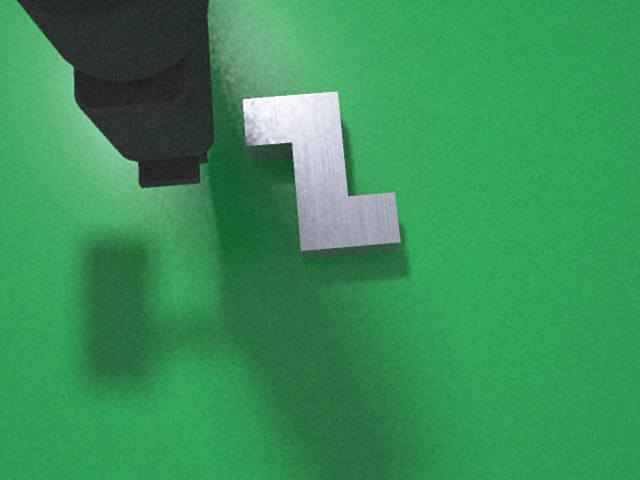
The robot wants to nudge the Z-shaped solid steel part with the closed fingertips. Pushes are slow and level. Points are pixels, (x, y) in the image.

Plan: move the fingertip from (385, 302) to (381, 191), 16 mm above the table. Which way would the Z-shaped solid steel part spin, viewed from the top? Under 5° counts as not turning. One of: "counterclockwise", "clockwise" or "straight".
counterclockwise
